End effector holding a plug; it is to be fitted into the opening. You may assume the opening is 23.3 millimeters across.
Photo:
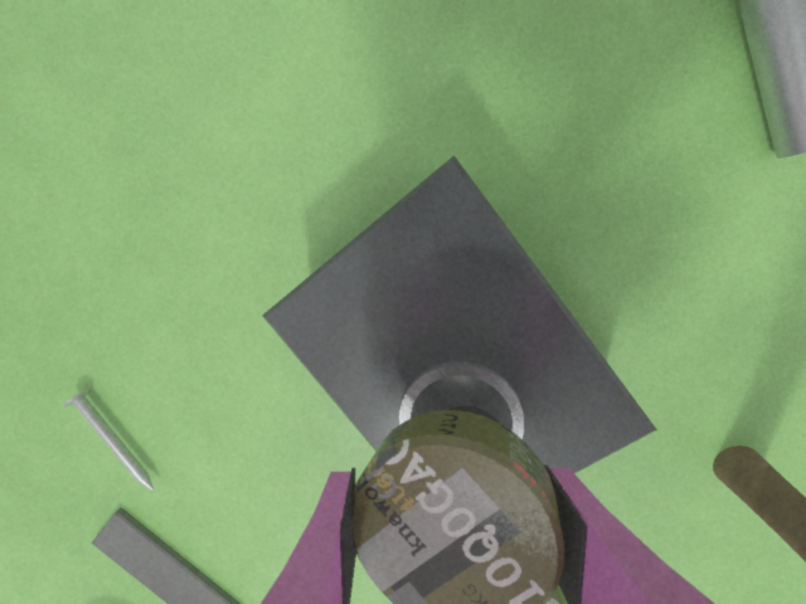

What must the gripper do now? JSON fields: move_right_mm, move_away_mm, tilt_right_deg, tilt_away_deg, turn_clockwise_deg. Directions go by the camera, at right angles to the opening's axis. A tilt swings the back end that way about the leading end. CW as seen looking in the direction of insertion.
{"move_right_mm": -1.6, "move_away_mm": -2.8, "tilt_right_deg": 6, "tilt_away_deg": 6, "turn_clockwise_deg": 0}
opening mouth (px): (460, 422)
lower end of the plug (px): (468, 443)
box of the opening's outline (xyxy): [410, 375, 512, 467]
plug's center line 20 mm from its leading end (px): (457, 499)
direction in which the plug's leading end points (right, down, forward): [0.25, -0.13, 0.96]
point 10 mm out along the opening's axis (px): (460, 448)
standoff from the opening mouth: 3.9 mm
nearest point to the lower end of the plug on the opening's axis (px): (460, 432)
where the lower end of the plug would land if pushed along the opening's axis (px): (467, 434)
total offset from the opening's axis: 3.3 mm
